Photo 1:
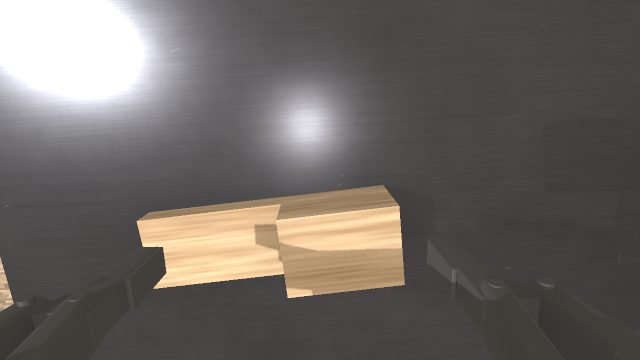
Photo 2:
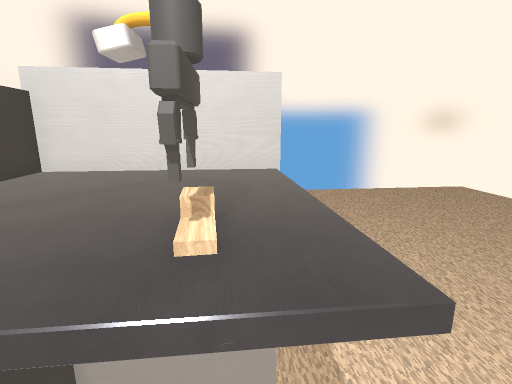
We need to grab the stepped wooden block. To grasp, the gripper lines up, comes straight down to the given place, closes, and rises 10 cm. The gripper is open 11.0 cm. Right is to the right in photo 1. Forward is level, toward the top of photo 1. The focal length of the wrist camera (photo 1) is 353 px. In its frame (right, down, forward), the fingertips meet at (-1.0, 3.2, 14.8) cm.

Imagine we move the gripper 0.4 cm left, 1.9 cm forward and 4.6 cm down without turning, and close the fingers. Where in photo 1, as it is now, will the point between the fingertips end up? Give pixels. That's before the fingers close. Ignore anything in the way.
(292, 185)

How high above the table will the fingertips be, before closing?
2.5 cm

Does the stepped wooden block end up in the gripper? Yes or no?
No
